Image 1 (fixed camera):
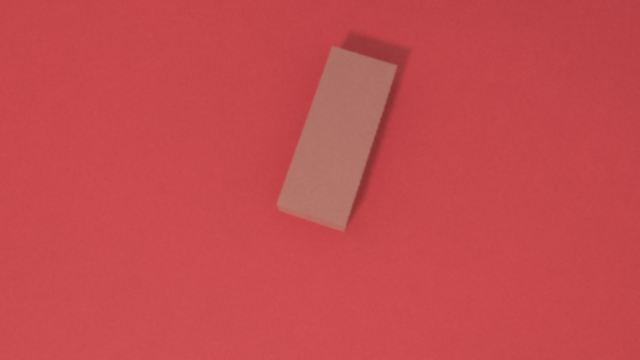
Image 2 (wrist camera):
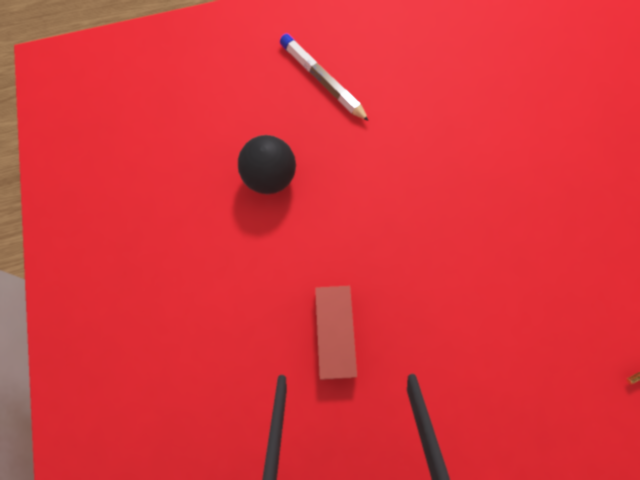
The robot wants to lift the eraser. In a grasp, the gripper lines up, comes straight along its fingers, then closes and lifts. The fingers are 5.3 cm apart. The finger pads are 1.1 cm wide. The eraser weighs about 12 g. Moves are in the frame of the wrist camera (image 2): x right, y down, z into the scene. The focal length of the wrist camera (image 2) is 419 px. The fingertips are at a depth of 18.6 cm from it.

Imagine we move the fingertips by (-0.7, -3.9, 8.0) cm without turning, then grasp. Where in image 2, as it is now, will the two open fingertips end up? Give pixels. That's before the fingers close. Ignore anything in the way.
(286, 278) and (370, 278)

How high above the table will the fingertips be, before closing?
1.9 cm

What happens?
The fingers miss it, and close on air.

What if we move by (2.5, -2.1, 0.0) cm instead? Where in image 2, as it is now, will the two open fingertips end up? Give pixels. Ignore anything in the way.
(344, 336) and (463, 335)

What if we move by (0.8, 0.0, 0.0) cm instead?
(304, 383) and (423, 382)

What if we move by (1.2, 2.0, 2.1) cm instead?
(314, 408) and (422, 407)

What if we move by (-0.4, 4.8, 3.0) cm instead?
(283, 455) and (385, 455)

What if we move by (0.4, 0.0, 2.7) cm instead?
(299, 364) and (403, 364)

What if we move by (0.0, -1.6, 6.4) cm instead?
(295, 320) and (384, 319)
